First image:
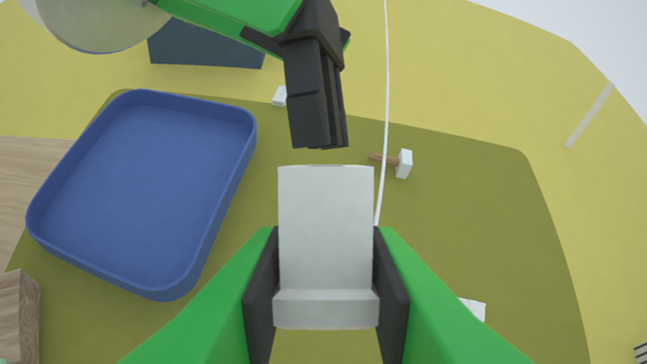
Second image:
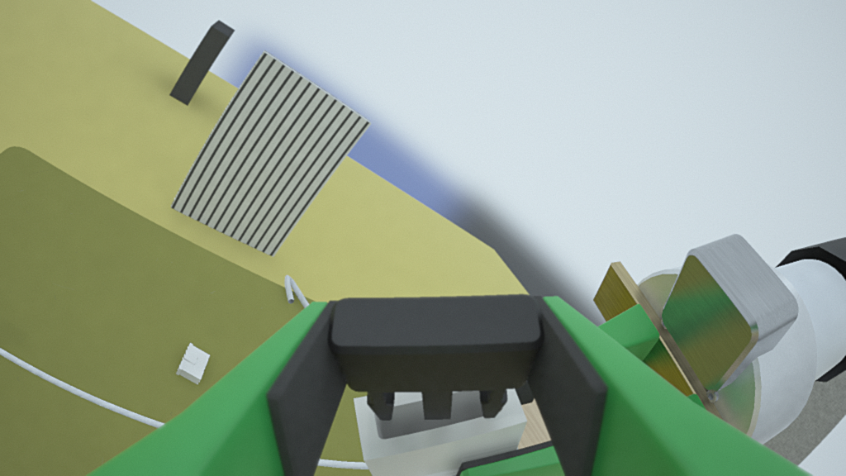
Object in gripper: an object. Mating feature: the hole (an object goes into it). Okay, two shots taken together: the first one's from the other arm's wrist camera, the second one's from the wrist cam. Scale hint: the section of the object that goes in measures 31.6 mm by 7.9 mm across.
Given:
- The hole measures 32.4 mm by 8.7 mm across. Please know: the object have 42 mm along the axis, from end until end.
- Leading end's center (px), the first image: (325, 147)
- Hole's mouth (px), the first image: (325, 165)
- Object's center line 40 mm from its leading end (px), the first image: (307, 1)
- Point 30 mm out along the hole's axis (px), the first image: (325, 48)
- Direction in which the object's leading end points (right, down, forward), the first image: [0.12, 0.99, 0.05]
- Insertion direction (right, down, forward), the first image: [0.00, 1.00, 0.06]
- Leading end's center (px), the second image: (437, 405)
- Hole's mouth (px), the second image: (438, 411)
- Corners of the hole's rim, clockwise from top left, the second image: (373, 410), (494, 382), (504, 410), (379, 440)
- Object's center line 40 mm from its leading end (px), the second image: (435, 327)
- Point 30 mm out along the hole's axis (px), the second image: (434, 349)
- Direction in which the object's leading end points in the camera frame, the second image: [0.03, 0.66, 0.75]
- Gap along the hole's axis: 4.5 mm
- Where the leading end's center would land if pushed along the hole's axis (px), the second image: (437, 412)
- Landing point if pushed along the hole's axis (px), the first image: (325, 165)
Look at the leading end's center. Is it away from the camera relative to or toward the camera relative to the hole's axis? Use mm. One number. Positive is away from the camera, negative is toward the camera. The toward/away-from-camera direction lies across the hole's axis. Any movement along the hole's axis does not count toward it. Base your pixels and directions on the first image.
0.3
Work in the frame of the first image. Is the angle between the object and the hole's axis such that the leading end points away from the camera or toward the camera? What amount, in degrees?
0°
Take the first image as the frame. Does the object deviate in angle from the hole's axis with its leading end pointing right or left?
Right
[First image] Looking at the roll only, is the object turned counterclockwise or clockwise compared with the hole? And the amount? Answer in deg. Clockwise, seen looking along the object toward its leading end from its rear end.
Clockwise, 13°
